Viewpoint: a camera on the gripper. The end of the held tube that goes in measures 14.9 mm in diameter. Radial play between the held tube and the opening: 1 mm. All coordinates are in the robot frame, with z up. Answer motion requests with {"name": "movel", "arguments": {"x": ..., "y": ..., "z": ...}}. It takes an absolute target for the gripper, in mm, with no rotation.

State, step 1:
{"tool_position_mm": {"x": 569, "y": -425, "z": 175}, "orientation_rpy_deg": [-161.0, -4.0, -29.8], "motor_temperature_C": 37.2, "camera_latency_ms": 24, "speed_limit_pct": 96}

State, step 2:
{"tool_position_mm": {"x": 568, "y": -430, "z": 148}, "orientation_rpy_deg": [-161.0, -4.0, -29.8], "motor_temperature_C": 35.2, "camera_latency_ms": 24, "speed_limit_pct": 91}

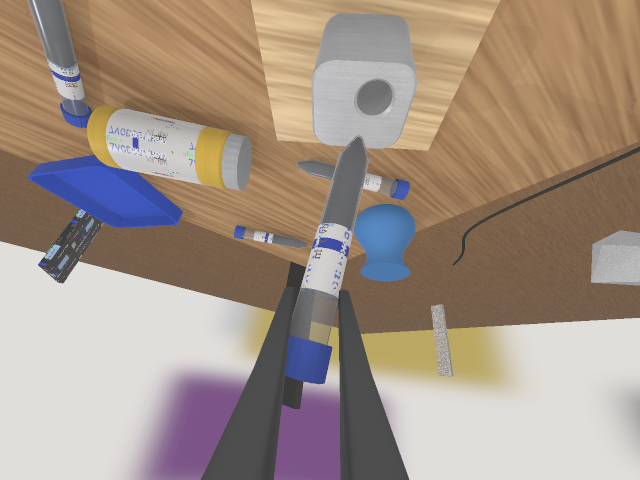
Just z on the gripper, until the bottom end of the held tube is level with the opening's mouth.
{"name": "movel", "arguments": {"x": 568, "y": -430, "z": 136}}

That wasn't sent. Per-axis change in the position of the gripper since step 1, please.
{"x": -1, "y": -5, "z": -27}

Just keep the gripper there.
{"name": "movel", "arguments": {"x": 568, "y": -430, "z": 148}}

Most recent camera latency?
24 ms
